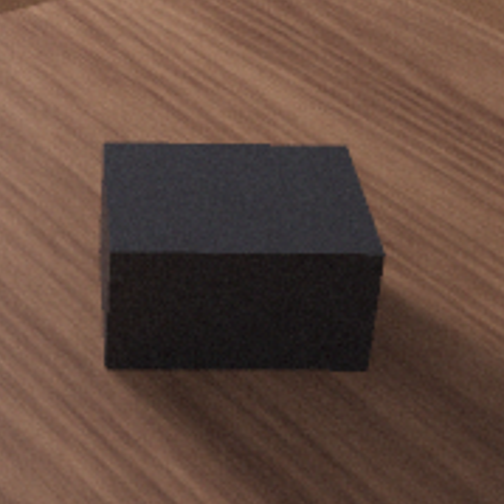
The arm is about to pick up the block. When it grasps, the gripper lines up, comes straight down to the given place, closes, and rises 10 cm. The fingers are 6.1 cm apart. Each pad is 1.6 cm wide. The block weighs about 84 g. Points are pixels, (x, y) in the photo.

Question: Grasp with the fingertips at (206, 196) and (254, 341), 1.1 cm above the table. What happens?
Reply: It's held firmly, and lifts cleanly.
